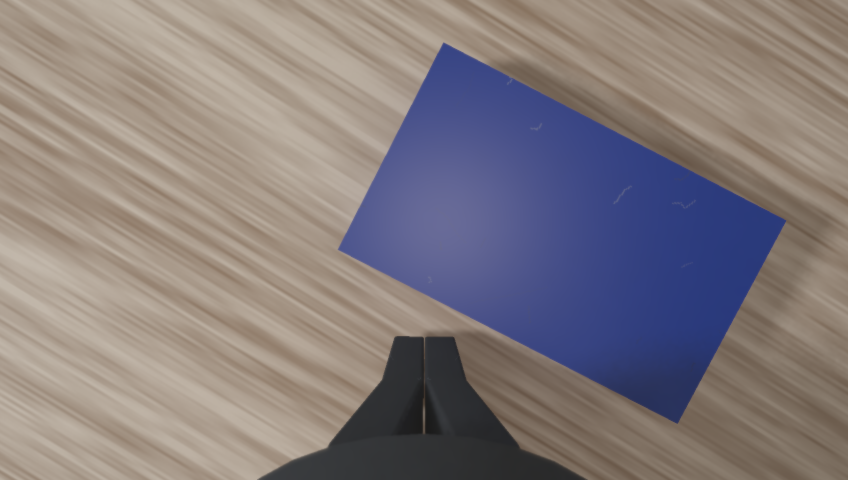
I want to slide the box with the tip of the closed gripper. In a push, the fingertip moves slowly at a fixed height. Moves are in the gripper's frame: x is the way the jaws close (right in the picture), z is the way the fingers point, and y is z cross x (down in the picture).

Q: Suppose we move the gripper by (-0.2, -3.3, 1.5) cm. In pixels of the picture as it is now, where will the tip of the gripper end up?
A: (417, 223)

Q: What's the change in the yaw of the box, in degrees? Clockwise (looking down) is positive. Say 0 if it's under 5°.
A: 25

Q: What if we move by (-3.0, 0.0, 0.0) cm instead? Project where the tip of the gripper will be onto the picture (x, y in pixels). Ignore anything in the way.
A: (307, 365)

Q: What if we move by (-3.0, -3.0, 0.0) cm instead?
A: (294, 260)
